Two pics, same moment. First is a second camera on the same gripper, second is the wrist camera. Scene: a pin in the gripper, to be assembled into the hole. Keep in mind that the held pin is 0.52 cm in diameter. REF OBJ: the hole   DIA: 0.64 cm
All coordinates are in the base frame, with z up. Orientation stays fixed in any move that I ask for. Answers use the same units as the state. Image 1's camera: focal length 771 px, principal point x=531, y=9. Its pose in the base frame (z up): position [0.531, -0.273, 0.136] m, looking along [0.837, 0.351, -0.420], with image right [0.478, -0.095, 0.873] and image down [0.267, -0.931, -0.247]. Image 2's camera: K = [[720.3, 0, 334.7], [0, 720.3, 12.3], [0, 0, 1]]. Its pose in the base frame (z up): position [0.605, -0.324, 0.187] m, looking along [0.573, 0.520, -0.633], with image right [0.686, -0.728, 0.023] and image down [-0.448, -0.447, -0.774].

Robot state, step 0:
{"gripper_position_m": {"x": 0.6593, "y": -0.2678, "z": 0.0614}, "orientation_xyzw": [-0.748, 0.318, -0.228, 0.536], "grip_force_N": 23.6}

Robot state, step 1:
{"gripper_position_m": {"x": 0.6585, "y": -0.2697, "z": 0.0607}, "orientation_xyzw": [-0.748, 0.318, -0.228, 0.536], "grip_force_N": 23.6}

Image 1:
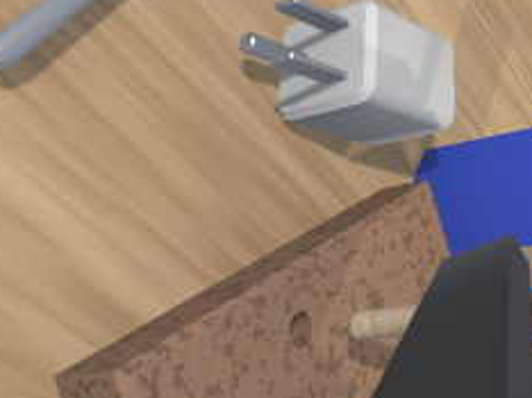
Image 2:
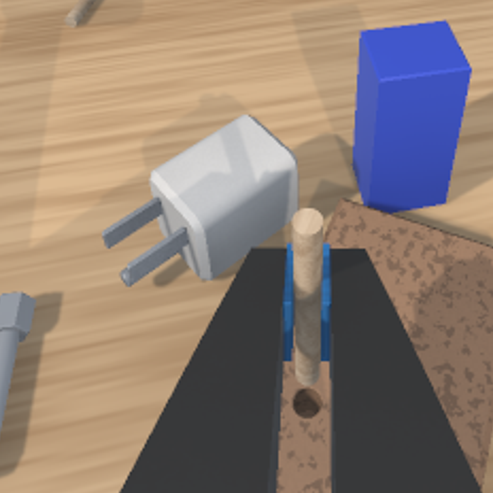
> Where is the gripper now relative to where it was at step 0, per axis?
{"x": -0.0008, "y": -0.0019, "z": -0.0007}
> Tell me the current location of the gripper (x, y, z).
{"x": 0.6585, "y": -0.2697, "z": 0.0607}
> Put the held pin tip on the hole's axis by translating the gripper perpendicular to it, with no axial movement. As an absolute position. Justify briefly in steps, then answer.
Now at {"x": 0.6585, "y": -0.2697, "z": 0.0607}
Move by {"x": 0.0001, "y": 0.0002, "z": 0.0000}
x: 0.6585 + 0.0001 = 0.6586
y: -0.2697 + 0.0002 = -0.2695
z: 0.0607 + 0.0000 = 0.0607
Answer: {"x": 0.6586, "y": -0.2695, "z": 0.0607}
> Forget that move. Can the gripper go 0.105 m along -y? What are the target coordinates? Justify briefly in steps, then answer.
Now at {"x": 0.6585, "y": -0.2697, "z": 0.0607}
Move by {"x": 0.0000, "y": -0.1050, "z": 0.0000}
x: 0.6585 + 0.0000 = 0.6585
y: -0.2697 - 0.1050 = -0.3747
z: 0.0607 + 0.0000 = 0.0607
Answer: {"x": 0.6585, "y": -0.3747, "z": 0.0607}
